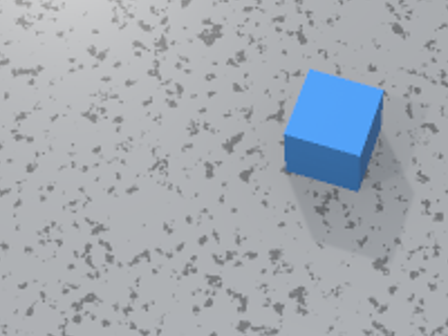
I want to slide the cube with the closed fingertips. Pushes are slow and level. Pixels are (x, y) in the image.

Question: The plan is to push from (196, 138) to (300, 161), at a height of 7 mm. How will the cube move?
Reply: It slides, and turns counterclockwise by about 40° (seen from above).
